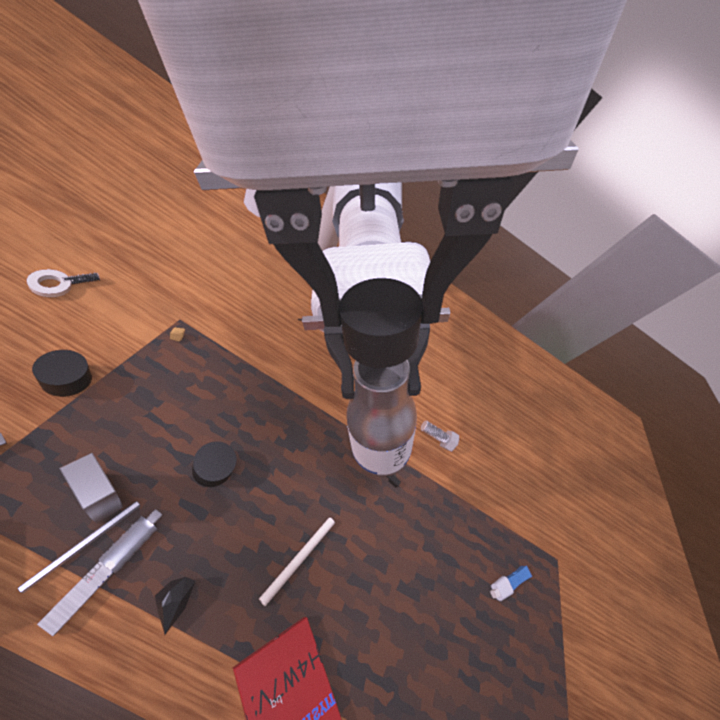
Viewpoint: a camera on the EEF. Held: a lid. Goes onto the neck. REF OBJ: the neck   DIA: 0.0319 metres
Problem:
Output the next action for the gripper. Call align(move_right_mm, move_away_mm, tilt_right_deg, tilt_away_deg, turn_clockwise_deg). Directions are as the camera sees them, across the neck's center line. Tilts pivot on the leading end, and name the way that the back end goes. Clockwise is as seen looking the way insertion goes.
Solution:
align(0.1, 0.3, 0, 0, 0)
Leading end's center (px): (380, 338)
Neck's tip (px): (381, 367)
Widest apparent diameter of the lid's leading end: 74 px
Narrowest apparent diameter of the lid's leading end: 56 px
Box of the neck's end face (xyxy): [354, 346, 408, 390]
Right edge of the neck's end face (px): (408, 367)
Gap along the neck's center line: 25 mm
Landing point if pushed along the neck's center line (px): (381, 367)
